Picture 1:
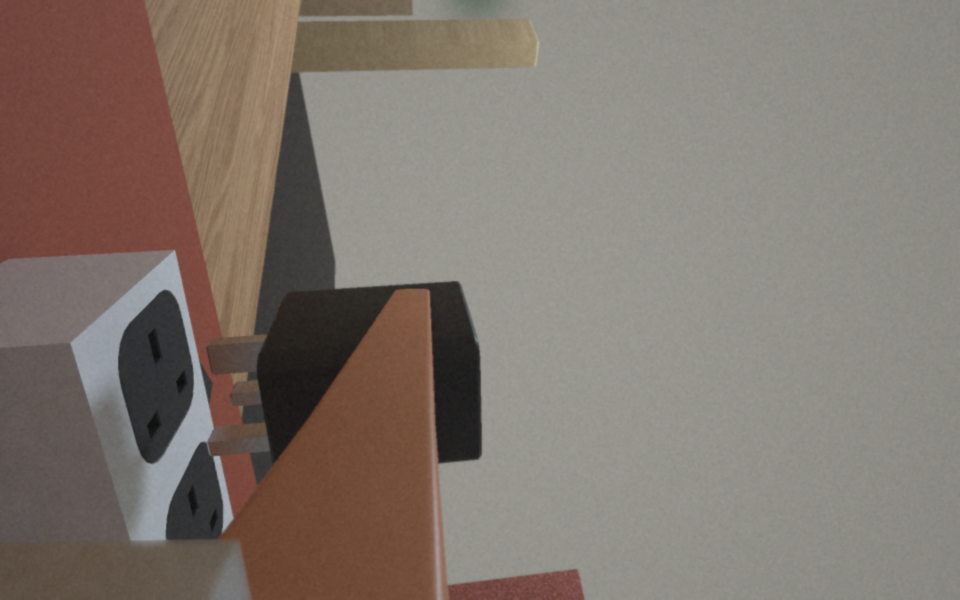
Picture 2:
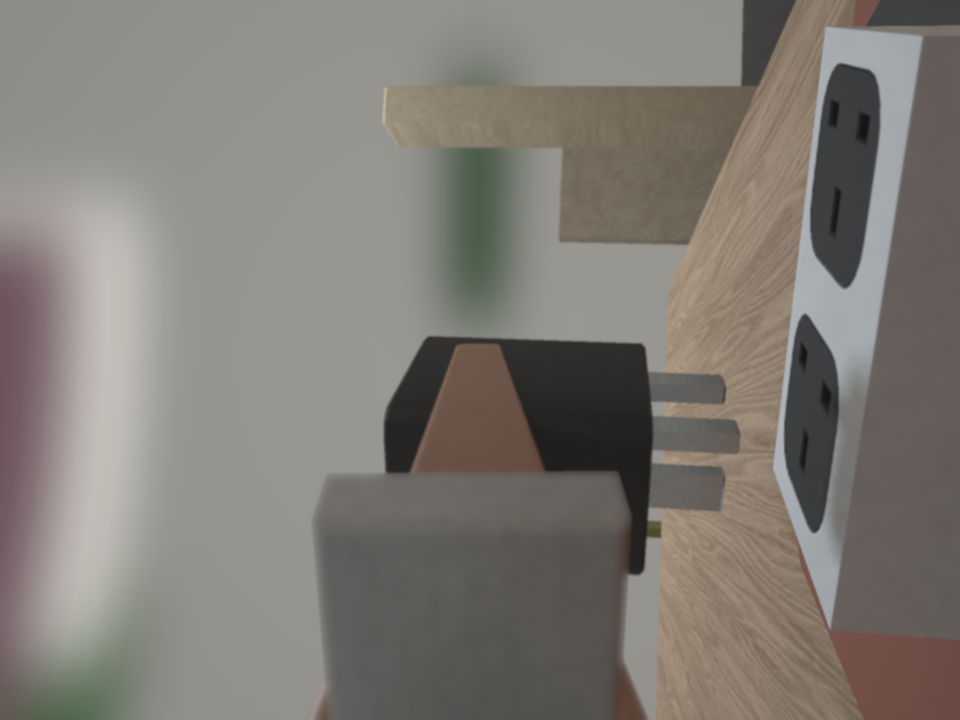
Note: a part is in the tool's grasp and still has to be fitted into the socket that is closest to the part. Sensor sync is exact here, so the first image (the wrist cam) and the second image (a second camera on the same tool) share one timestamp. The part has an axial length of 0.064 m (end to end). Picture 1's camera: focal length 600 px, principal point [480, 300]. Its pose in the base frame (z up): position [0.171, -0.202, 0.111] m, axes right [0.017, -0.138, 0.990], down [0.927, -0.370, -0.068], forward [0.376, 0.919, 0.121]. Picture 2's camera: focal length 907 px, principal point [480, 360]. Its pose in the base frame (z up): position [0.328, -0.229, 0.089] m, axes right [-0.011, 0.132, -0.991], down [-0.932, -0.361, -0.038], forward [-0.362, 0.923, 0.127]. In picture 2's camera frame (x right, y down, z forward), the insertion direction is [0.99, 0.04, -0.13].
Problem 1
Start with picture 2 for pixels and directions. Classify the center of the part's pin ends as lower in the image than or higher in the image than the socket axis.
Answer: lower
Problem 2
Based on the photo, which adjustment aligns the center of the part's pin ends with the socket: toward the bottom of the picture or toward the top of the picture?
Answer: up
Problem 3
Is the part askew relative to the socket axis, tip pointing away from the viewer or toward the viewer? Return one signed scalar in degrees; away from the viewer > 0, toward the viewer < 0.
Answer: 0.0
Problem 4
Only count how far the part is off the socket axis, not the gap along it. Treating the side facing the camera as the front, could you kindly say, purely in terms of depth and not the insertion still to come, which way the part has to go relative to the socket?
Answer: Toward the back
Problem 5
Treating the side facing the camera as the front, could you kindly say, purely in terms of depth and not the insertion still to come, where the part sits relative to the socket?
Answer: In front of it
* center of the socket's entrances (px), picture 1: [161, 372]
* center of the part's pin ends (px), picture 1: [215, 383]
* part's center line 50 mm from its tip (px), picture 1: [417, 367]
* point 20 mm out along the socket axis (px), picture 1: [239, 366]
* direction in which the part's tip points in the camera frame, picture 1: [-0.99, 0.07, -0.12]
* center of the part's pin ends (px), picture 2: [726, 455]
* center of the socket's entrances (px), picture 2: [807, 419]
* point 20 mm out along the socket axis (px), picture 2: [709, 414]
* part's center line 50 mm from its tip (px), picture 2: [475, 443]
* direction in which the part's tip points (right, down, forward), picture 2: [0.99, 0.04, -0.13]
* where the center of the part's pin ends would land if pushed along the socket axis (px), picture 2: [820, 460]
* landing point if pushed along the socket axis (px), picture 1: [140, 389]
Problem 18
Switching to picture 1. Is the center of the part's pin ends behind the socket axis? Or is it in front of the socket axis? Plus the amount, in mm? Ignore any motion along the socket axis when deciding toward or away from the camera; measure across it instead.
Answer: in front, 13.2 mm
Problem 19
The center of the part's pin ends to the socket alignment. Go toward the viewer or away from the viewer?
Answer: away
